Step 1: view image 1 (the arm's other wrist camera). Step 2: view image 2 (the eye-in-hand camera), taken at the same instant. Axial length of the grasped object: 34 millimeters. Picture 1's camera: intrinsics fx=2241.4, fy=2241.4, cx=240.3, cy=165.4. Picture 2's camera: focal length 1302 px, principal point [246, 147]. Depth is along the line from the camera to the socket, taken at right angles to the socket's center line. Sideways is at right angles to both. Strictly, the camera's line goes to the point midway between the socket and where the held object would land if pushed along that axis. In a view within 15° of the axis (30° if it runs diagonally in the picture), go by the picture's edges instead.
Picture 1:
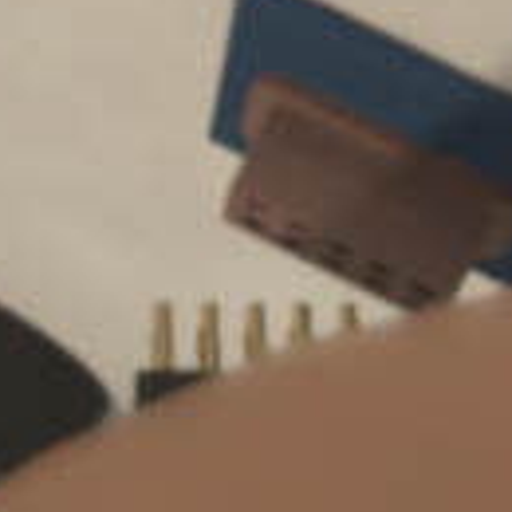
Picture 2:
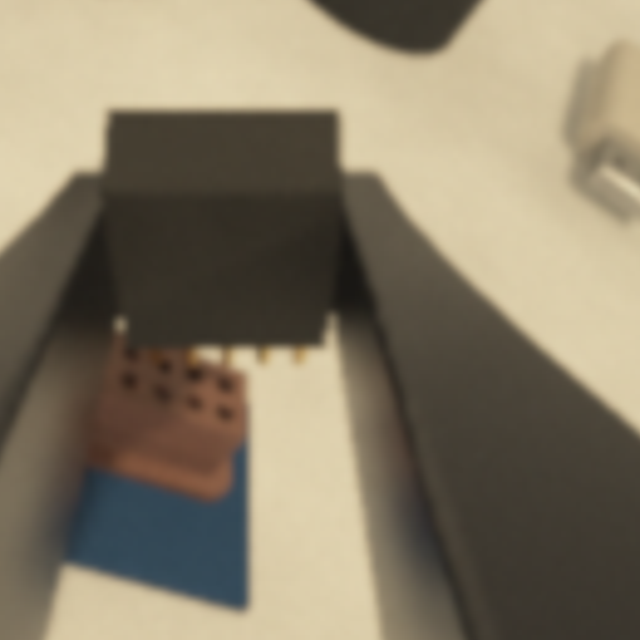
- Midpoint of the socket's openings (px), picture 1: [336, 256]
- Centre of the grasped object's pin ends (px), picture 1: [253, 318]
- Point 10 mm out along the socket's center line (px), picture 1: [279, 367]
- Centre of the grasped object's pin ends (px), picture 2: [227, 342]
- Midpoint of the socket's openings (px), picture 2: [163, 377]
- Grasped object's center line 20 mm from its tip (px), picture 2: [225, 240]
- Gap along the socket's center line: 7 mm
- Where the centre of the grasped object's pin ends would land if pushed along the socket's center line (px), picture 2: [194, 386]
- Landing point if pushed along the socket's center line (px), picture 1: [295, 237]
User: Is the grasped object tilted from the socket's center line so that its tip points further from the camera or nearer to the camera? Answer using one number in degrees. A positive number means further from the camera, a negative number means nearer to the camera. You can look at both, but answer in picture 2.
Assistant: 27
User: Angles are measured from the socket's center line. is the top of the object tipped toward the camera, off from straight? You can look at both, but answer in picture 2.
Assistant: yes
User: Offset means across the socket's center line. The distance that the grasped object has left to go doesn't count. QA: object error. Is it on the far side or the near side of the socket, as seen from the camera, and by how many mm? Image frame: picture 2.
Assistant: Far side, 2 mm
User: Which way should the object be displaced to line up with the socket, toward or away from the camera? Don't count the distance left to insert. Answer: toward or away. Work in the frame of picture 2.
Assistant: toward
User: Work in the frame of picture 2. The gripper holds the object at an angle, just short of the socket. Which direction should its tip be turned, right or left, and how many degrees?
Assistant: Left, 17 degrees
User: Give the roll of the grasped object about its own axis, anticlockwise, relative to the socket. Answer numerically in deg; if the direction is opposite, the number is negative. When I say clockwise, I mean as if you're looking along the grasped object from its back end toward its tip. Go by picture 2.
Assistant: 4
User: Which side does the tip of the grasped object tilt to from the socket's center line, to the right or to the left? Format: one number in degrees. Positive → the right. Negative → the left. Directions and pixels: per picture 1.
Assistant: -26
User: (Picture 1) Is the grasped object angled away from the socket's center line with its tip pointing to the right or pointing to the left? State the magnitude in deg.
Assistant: 26° left
